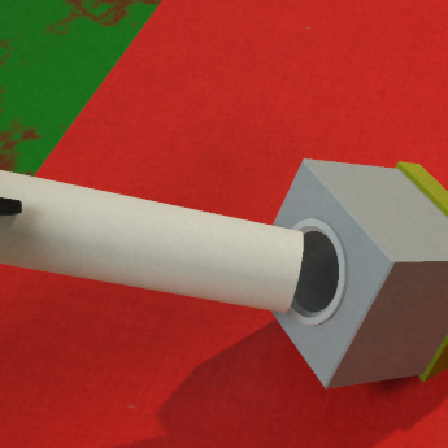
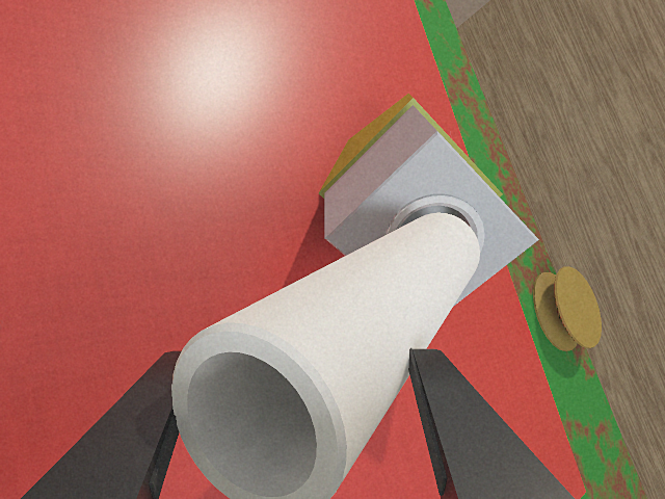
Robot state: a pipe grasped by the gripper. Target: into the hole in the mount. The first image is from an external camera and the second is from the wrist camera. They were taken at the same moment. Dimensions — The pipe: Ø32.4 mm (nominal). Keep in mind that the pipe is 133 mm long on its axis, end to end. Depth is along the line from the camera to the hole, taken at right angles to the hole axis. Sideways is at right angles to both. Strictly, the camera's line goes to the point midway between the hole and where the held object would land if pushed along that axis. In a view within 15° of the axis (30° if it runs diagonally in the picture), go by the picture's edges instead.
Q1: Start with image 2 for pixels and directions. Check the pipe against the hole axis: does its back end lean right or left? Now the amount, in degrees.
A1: left, 16°

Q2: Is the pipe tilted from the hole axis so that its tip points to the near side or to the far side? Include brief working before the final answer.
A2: Tip at [439, 251]
50 mm back along its center line: [403, 283]
If it were straight, that would be at [474, 326]
The difference has a component of 54.0 px to the near side
At about 2.61 px/mm, that's 54.0 / 2.61 = 20.7 mm
Its back end leans asin(20.7 / 50) = 24° that way, so its tip points to the far side
Answer: far side

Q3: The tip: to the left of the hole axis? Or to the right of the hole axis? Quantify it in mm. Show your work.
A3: Tip at [439, 251], hole at [434, 242]
Gap along the axis ≈ 8.2 mm
Pushed straight in, it lands at [434, 242]
Its miss has a component of 0.1 px left
Scale that way ≈ 2.39 px/mm
Offset = 0.1 / 2.39 = 0.0 mm
Answer: 0.0 mm
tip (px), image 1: [292, 272]
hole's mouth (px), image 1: [309, 271]
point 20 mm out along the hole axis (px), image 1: [267, 272]
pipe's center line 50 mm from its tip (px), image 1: [161, 247]
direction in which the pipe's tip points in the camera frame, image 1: [0.94, 0.21, 0.28]
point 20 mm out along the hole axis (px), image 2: [445, 265]
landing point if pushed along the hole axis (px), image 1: [309, 271]

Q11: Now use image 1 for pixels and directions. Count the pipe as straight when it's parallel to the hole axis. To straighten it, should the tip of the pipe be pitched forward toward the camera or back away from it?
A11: The tip should be pitched back away from the camera.
